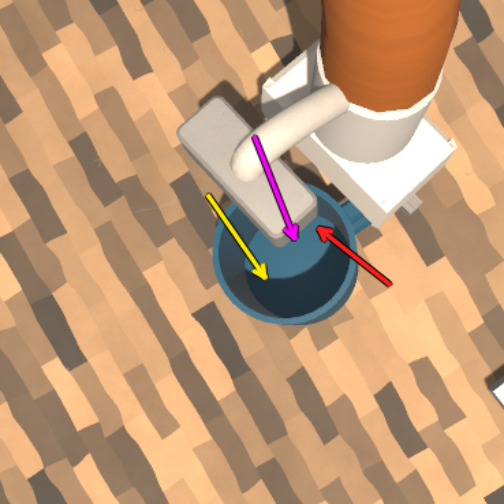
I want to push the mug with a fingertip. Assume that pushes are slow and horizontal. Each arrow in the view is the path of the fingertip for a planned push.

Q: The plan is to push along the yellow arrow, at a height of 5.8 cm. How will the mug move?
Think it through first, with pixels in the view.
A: The push goes from (208, 195) to (264, 277).
In the view, it goes mostly down.
The center of mass is at (302, 255). Projected to the push's height, it's at (299, 252).
The push's line passes left of the center of mass.
Pushing down, left of the center of mass, turns it counterclockwise.
Answer: It slides, and turns counterclockwise by about 25° (seen from above).
